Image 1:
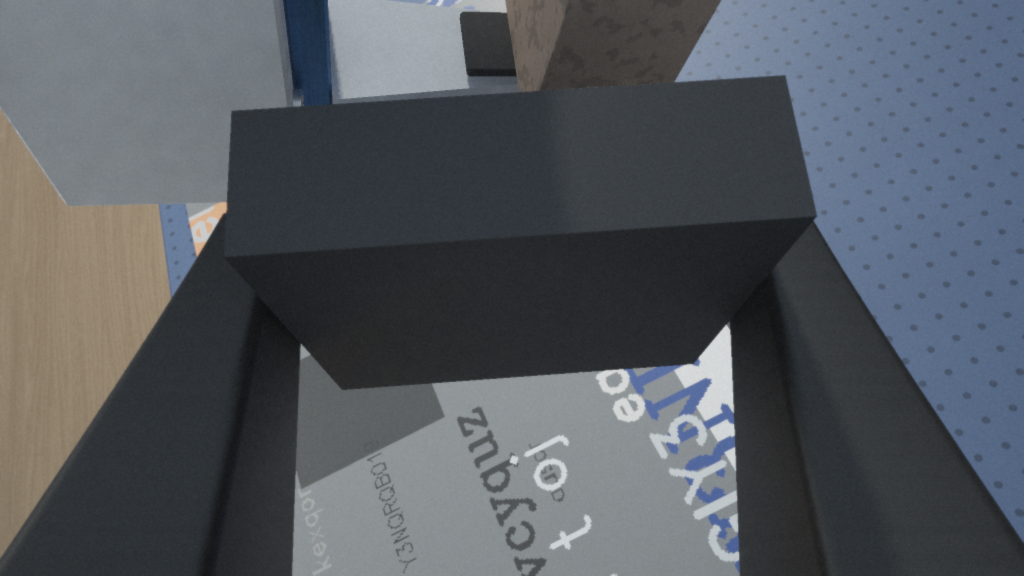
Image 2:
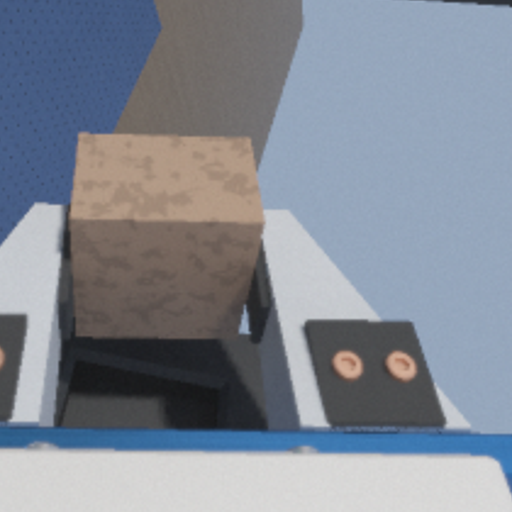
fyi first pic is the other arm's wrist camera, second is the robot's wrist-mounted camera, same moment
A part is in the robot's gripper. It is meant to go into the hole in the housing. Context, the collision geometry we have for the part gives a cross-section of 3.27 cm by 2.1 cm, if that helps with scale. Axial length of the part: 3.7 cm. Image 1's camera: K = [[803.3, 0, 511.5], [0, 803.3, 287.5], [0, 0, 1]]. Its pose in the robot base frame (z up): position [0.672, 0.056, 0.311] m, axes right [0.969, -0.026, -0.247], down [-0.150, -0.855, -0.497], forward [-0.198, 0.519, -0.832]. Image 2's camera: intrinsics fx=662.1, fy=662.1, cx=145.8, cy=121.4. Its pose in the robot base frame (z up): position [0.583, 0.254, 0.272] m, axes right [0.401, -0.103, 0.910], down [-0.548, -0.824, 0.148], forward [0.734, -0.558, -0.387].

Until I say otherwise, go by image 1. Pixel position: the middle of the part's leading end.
(615, 69)
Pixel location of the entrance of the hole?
(526, 215)
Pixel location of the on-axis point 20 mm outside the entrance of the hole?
(514, 89)
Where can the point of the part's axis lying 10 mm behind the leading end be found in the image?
(604, 15)
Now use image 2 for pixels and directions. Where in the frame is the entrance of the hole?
(139, 415)
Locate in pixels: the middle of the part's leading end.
(156, 294)
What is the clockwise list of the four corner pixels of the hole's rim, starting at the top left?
(76, 355), (221, 384), (211, 486), (48, 450)
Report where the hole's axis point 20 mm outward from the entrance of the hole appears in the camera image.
(146, 365)
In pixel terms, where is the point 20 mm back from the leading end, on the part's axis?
(161, 234)
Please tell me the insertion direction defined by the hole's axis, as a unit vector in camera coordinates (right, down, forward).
[-0.08, 0.78, 0.62]
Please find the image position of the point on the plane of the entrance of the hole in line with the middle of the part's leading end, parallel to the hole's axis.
(147, 354)
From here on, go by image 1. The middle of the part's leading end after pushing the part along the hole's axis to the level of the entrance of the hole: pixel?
(635, 210)
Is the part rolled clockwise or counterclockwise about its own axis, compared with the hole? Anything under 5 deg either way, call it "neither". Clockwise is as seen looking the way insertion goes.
Counterclockwise
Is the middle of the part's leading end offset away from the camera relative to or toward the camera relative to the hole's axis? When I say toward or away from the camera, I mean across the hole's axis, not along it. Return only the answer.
Away
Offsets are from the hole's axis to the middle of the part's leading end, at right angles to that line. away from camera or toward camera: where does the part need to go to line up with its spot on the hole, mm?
toward camera, 2.8 mm
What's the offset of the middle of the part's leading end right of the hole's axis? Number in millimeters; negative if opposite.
14.9
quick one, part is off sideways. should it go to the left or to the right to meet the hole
to the left
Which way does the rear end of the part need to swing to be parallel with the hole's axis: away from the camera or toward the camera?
Toward
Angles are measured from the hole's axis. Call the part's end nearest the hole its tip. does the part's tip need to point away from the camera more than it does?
yes
